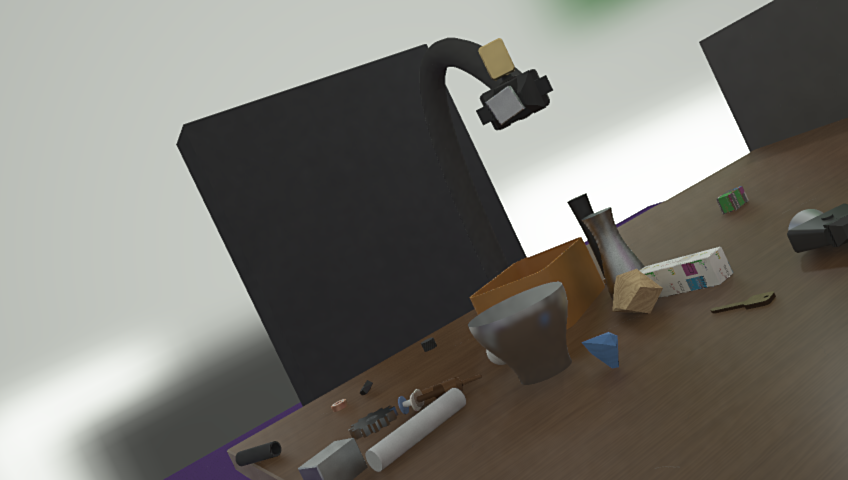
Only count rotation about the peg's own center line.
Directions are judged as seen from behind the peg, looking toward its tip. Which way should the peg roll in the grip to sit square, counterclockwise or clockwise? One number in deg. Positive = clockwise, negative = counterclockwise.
-9
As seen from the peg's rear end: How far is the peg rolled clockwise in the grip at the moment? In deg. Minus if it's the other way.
9
